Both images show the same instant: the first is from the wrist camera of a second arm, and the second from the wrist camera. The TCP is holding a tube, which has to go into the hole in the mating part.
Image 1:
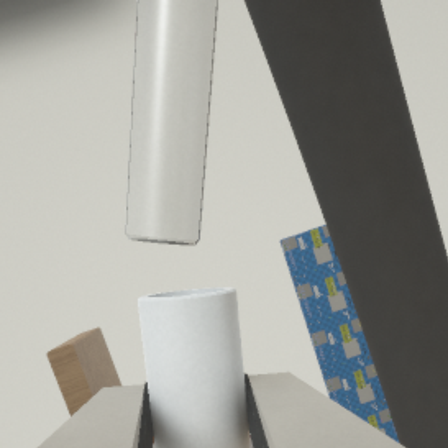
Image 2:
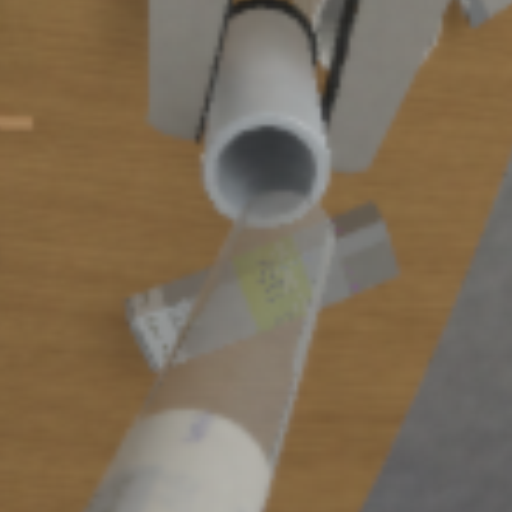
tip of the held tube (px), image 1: (162,241)
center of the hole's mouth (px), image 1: (186,292)
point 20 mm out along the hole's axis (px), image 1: (174,177)
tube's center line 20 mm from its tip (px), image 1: (169,126)
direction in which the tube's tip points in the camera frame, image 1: [-0.09, 0.96, 0.25]
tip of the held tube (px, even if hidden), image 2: (284,235)
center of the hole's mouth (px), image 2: (265,172)
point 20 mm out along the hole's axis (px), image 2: (266,241)
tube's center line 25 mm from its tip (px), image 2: (252,321)
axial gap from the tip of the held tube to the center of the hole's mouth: 9.4 mm
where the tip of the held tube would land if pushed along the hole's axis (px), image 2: (282,204)
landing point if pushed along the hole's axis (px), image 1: (167,293)
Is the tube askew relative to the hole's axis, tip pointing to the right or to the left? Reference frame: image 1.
left
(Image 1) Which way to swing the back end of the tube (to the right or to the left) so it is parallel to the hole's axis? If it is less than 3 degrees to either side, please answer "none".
left
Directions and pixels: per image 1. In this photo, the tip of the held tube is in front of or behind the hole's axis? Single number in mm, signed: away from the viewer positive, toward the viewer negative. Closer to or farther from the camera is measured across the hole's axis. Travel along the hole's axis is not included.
4.3
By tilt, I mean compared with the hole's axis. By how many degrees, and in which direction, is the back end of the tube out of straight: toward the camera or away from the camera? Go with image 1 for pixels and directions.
3°, toward the camera
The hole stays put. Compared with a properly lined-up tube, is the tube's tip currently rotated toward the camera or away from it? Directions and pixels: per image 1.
The tip is rotated 3° away from the camera.
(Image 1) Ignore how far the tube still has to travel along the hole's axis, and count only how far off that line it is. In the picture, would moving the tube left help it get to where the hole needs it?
No
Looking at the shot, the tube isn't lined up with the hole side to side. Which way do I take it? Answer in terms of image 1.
Right
